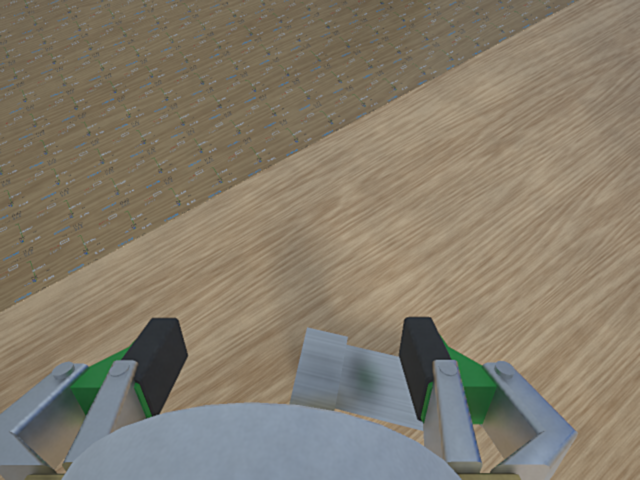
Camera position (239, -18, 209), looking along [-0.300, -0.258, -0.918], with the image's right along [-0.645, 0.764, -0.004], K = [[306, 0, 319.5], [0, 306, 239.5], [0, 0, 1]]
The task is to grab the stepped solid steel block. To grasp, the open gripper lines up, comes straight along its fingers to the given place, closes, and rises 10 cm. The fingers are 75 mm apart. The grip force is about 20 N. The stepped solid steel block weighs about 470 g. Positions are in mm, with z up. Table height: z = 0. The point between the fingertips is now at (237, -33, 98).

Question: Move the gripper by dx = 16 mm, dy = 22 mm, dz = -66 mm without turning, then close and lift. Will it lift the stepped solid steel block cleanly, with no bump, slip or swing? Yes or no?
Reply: Yes

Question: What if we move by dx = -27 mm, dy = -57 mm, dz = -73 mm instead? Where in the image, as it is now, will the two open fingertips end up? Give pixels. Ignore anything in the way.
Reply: (206, 255) and (323, 254)

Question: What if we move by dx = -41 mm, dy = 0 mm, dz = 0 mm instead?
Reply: (267, 252) and (461, 251)
